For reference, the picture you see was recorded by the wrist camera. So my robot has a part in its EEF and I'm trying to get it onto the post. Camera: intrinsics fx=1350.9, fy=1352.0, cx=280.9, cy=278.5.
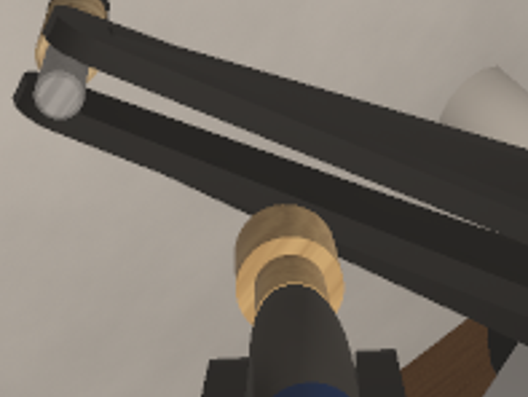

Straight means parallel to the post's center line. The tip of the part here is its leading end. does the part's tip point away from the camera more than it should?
yes
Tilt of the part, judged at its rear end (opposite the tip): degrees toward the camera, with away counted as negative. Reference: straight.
3.5°
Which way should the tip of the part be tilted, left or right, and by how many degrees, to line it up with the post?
Left, 2.7 degrees
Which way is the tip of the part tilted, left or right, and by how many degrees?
Right, 2.7 degrees
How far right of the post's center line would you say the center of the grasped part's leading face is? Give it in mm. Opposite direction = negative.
27.2
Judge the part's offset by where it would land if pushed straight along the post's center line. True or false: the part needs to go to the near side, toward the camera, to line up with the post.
True
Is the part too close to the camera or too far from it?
Too far
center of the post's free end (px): (58,96)
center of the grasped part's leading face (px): (284,252)
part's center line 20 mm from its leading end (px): (292,308)
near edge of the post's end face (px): (57,76)
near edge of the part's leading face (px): (283,203)
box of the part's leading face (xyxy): [234, 203, 334, 299]
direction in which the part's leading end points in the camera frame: [-0.04, -0.33, 0.94]
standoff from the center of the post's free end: 10.9 mm
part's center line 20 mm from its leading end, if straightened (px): (301,318)
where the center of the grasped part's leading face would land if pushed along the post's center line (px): (277,221)
